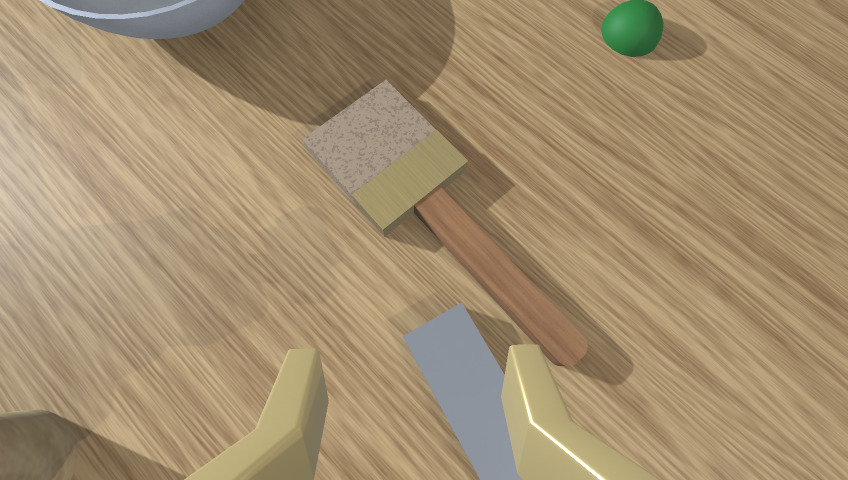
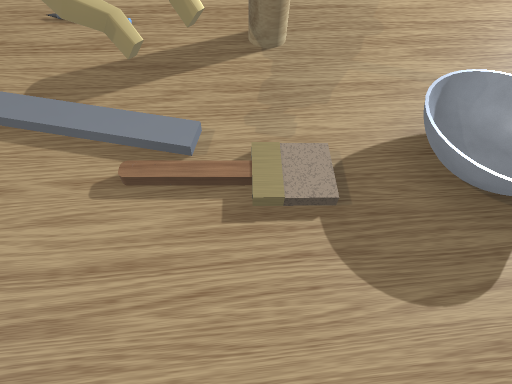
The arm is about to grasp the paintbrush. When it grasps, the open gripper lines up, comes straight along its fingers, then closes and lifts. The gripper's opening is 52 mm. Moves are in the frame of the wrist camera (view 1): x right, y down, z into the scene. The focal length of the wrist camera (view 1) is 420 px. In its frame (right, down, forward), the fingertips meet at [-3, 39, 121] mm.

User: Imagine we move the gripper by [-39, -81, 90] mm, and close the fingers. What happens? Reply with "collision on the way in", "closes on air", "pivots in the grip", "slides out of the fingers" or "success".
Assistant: closes on air

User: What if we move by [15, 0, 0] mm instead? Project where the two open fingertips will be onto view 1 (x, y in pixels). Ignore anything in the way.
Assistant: [377, 377] and [557, 373]

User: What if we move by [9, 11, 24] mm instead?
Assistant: [367, 386] and [517, 383]

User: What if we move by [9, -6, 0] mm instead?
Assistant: [357, 356] and [537, 353]

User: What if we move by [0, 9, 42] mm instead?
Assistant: [349, 365] and [484, 362]

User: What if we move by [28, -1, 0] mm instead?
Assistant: [421, 375] and [601, 371]

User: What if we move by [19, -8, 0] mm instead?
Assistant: [392, 350] and [571, 346]

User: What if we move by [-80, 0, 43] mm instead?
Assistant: [143, 341] and [279, 338]

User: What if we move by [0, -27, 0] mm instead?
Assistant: [324, 283] and [504, 280]
